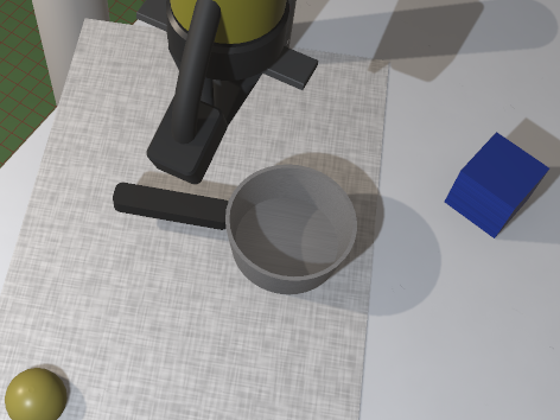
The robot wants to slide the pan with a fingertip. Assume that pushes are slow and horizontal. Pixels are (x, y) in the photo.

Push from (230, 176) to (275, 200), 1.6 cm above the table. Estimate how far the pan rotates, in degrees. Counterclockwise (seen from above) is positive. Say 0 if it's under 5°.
-18
